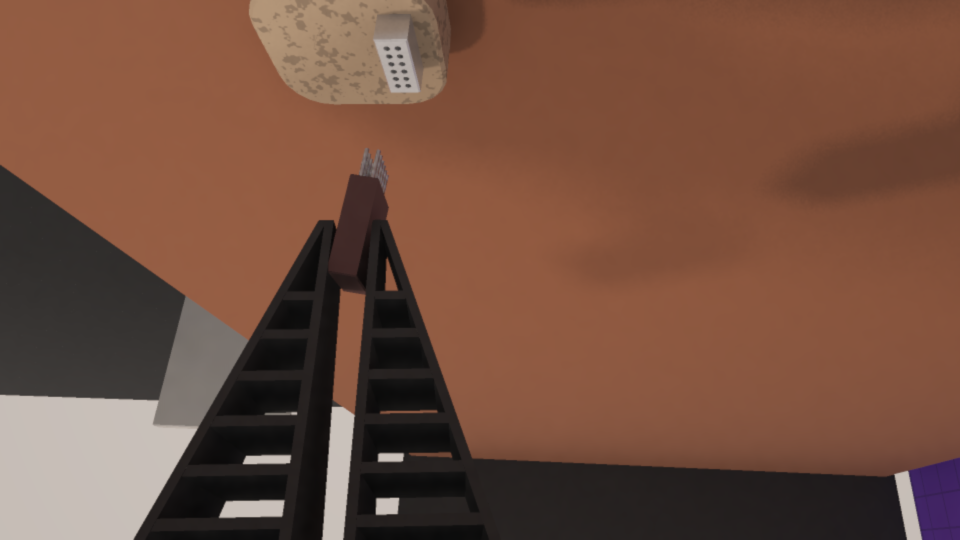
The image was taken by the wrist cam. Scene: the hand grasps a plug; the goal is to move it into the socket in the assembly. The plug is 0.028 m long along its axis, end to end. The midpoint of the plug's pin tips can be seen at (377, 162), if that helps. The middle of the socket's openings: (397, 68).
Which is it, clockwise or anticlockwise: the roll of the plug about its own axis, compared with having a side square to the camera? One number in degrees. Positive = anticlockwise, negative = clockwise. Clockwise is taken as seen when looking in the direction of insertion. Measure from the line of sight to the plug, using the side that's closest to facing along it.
+14

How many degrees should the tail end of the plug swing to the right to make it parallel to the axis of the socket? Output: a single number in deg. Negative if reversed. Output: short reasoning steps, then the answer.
Tip at (377, 162)
20 mm back along its center line: (357, 246)
If it were straight, that would be at (365, 243)
The difference has a component of 7.7 px to the left
At about 4.78 px/mm, that's 7.7 / 4.78 = 1.6 mm
Its tail end leans asin(1.6 / 20) = 5° that way, so its tip points to the right
=> +5

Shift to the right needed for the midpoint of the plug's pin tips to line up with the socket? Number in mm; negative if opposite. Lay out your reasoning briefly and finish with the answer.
Tip at (377, 162), socket at (397, 68)
Gap along the axis ≈ 24.8 mm
Pushed straight in, it lands at (390, 74)
Its miss has a component of 7.0 px to the left
Scale that way ≈ 4.29 px/mm
Offset = 7.0 / 4.29 = 1.6 mm
=> +1.6

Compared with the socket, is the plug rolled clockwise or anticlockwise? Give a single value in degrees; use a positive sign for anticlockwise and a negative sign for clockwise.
-6

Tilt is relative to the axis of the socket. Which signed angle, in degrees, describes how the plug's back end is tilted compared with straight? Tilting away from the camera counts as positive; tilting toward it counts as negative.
+9°

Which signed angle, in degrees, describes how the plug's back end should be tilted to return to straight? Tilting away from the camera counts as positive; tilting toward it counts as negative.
-9°

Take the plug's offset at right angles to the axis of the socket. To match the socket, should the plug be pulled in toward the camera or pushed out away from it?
Pulled in

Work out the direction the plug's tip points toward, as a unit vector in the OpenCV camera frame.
[0.17, -0.95, 0.27]

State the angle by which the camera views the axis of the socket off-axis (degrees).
50°
